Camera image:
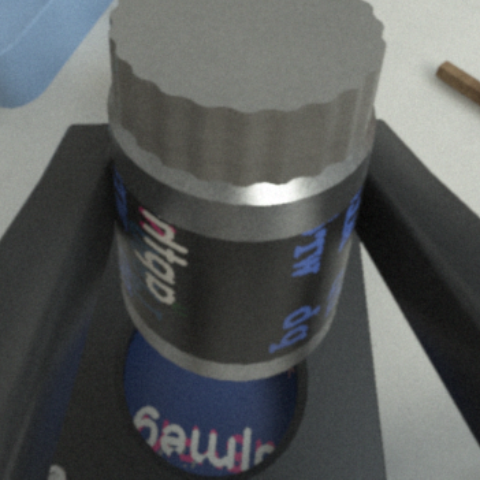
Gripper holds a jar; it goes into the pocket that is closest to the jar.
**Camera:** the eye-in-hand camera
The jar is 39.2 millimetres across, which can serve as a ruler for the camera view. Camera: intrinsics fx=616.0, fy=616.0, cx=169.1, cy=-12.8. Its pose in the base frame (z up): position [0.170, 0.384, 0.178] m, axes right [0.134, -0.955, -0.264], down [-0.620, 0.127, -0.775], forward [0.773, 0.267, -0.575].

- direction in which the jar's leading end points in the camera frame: [0.01, 0.86, 0.52]
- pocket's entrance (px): [210, 364]
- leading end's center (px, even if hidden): [227, 273]
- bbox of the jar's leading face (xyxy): [132, 196, 324, 374]

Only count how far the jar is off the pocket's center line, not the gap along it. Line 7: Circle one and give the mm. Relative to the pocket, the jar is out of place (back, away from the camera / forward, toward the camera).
Forward, toward the camera, 1.5 mm

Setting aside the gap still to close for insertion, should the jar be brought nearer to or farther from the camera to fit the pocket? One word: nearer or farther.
farther
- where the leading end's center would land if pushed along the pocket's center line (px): [218, 372]

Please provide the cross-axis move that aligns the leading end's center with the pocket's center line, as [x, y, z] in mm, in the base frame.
[1.5, 2.0, 0.5]

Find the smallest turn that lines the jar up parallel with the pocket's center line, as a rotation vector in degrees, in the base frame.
[1, -7, -2]
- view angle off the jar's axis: 34°

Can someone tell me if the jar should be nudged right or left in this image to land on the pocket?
It should be nudged left.

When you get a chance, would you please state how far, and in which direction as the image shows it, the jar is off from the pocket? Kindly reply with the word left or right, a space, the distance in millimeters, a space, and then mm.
right 2.1 mm
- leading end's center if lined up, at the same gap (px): [216, 264]
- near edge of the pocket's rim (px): [201, 472]

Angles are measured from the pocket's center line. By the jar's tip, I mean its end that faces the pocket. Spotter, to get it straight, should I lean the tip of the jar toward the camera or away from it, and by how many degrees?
Away from the camera, 8°

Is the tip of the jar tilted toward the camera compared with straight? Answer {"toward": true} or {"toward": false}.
{"toward": true}
